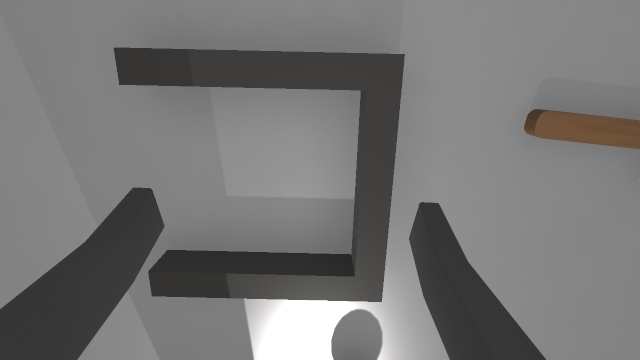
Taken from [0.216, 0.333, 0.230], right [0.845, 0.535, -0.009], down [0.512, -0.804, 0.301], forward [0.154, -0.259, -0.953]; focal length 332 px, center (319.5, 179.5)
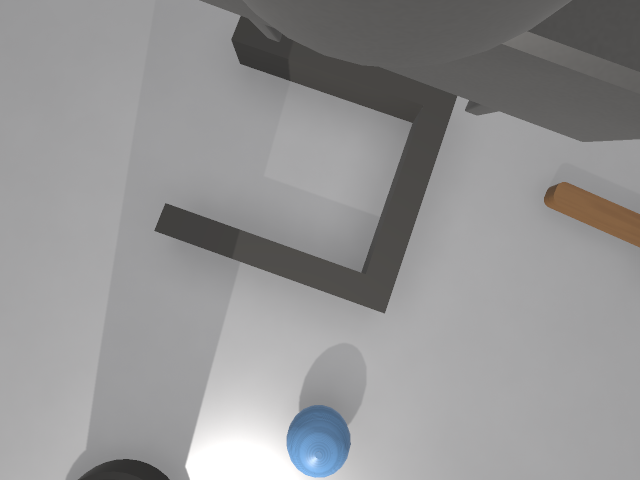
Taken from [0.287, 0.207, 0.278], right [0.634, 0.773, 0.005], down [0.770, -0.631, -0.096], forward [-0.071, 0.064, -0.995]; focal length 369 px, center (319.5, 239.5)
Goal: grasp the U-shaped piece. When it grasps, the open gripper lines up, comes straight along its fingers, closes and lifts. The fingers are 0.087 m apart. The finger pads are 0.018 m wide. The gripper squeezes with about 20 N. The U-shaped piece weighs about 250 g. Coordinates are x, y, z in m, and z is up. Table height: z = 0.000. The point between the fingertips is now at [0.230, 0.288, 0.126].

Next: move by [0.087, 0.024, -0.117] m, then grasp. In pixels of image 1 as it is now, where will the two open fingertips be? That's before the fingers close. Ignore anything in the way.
[367, 180] and [491, 186]

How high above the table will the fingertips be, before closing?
0.009 m

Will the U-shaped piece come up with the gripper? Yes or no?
No

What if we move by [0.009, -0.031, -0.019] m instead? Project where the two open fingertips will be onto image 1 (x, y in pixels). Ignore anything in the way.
[169, 259] and [375, 270]

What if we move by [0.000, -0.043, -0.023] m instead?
[143, 264] and [341, 274]

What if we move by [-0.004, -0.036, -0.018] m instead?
[134, 253] and [341, 264]

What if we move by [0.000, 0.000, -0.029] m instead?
[191, 182] and [395, 192]
